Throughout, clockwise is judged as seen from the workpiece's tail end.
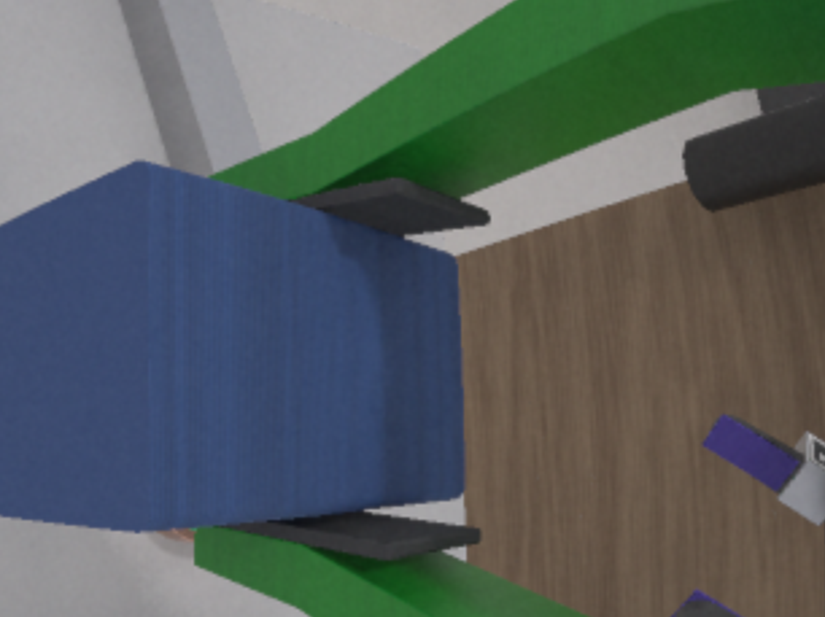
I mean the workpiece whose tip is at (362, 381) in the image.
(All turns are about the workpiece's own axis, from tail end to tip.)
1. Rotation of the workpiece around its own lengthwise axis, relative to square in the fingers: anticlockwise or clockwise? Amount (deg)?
Anticlockwise, 4 degrees
